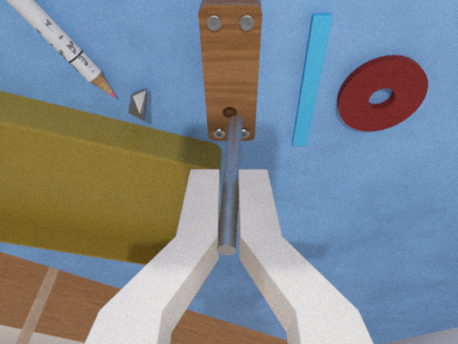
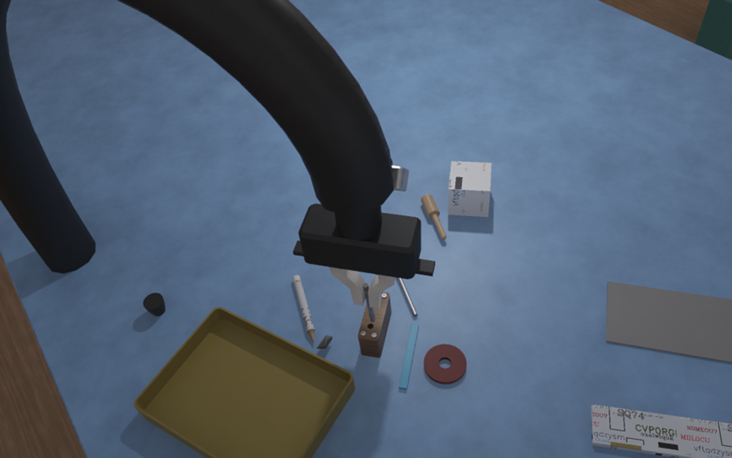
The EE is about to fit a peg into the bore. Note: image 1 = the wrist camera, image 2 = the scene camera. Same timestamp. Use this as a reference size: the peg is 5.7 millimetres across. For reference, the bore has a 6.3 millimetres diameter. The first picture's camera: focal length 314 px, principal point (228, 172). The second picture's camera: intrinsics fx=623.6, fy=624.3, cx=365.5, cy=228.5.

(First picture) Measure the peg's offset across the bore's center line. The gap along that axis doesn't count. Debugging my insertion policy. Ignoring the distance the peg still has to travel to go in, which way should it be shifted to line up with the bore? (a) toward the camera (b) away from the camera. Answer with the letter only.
b
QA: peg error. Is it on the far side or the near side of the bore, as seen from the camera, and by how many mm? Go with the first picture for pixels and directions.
Near side, 2.5 mm
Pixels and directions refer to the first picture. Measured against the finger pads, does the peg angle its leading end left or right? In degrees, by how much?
right, 4°
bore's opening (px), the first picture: (229, 113)
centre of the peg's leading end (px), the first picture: (235, 120)
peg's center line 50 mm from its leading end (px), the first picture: (228, 217)
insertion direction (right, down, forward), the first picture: [0.03, -0.73, 0.68]
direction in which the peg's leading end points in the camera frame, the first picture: [0.06, -0.73, 0.68]
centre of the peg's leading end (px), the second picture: (372, 320)
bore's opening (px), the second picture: (370, 326)
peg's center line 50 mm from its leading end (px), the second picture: (366, 292)
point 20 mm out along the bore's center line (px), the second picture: (368, 315)
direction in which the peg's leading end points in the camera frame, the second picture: [0.13, 0.66, 0.74]
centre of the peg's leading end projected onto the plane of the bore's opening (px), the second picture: (373, 324)
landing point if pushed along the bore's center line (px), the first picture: (236, 108)
